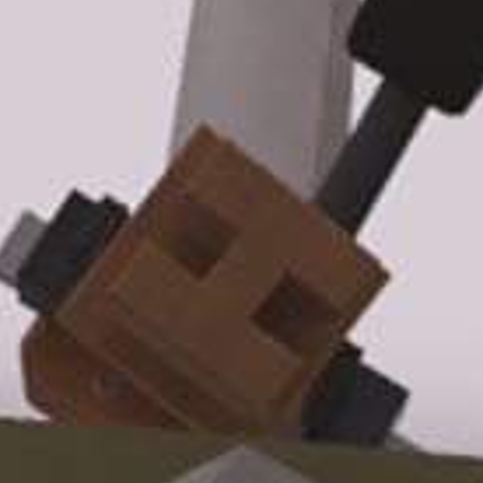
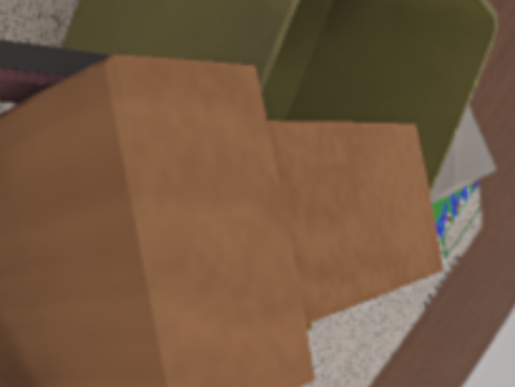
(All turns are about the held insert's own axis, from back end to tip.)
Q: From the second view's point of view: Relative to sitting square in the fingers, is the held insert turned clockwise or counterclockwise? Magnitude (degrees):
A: Counterclockwise, 7°

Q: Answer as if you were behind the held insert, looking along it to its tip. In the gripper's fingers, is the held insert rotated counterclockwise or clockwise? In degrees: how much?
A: Counterclockwise, 7°

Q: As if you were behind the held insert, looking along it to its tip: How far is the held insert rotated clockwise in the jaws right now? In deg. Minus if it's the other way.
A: -7

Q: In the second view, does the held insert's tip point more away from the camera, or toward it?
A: Away

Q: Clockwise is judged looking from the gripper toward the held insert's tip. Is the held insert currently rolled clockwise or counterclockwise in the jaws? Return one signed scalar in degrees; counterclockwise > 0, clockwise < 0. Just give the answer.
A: 7
